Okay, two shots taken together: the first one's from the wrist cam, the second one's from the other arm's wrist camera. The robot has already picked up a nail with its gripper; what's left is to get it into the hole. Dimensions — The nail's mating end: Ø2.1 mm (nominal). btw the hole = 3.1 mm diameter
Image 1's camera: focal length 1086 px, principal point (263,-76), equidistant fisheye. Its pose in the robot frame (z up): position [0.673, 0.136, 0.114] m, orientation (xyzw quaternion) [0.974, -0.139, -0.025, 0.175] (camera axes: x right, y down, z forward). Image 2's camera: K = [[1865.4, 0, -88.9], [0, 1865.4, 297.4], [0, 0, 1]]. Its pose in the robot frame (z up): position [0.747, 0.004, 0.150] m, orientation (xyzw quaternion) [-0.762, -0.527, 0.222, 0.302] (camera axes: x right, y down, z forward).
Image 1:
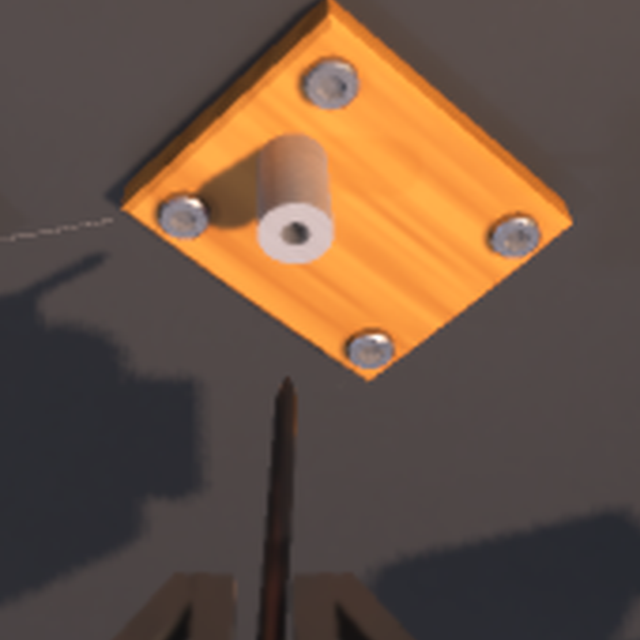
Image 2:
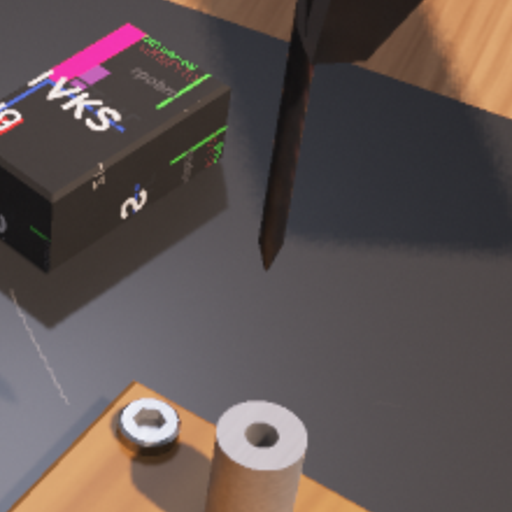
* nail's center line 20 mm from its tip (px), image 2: (299,70)
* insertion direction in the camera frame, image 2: [0.02, 0.70, 0.72]
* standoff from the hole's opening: 20 mm
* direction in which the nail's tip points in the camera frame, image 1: [0.06, -0.33, 0.94]
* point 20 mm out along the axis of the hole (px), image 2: (290,278)
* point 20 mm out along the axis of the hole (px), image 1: (301,363)
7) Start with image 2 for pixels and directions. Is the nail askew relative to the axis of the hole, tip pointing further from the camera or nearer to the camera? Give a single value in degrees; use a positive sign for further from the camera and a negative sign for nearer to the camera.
-3.5
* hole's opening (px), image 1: (295,234)
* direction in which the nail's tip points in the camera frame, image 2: [0.00, 0.74, 0.68]
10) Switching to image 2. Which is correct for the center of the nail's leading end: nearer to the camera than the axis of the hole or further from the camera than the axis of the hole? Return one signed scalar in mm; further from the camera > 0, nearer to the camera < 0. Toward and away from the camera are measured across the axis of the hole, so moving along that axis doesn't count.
1
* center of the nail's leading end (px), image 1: (288,377)
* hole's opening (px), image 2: (261,435)
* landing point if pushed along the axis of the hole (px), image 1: (284,247)
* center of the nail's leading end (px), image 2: (266,269)
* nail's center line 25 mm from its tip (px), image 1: (274,596)
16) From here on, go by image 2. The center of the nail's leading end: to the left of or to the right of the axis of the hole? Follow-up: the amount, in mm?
left, 2 mm
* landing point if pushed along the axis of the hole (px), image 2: (240,426)
